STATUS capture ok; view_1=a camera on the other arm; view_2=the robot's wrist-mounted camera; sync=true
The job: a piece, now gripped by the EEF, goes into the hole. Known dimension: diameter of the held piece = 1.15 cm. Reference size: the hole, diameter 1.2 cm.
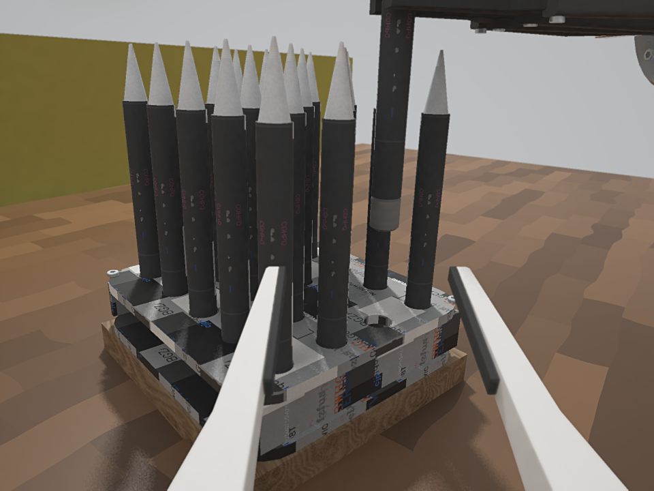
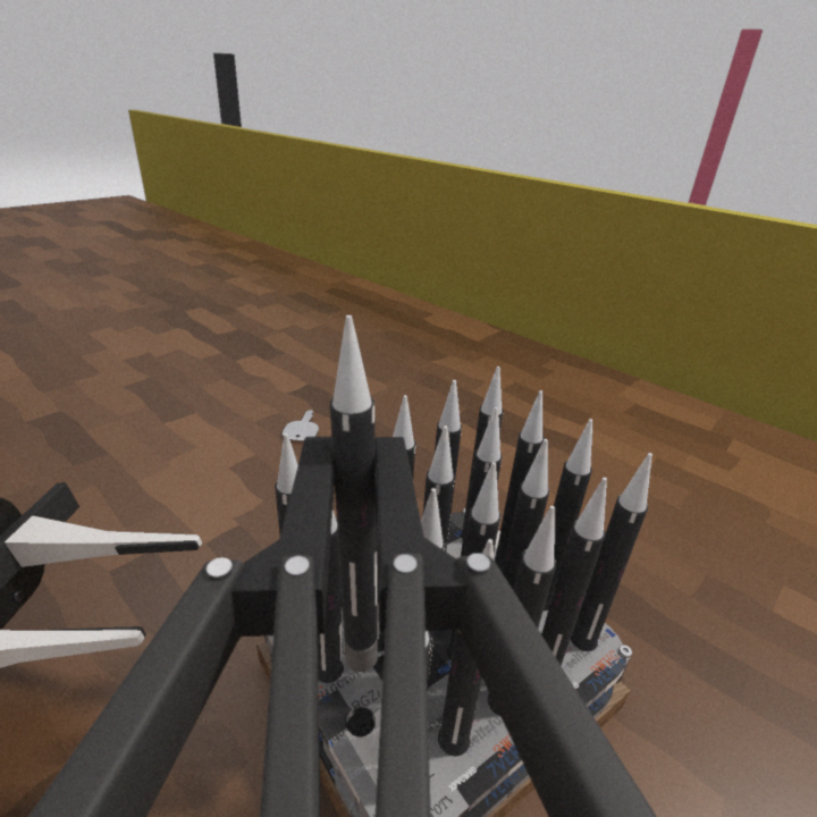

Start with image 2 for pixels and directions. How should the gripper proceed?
It's lined up and straight, so slide it straight in.
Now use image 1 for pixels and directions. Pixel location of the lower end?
[384, 227]
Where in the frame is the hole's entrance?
[377, 320]
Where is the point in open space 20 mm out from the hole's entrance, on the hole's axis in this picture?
[380, 276]
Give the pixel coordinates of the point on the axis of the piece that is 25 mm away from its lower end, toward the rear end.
[388, 165]
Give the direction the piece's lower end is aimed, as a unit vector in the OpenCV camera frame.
[-0.02, 0.93, 0.36]
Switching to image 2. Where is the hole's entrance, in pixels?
[360, 720]
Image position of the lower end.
[361, 658]
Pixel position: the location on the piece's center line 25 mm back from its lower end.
[359, 612]
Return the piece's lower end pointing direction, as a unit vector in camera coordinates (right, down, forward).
[-0.02, 0.86, 0.52]
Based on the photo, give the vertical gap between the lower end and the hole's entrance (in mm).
40.9 mm
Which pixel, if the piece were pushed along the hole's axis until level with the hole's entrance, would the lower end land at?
[360, 720]
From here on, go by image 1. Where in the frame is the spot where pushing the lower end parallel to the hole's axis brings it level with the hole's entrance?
[377, 320]
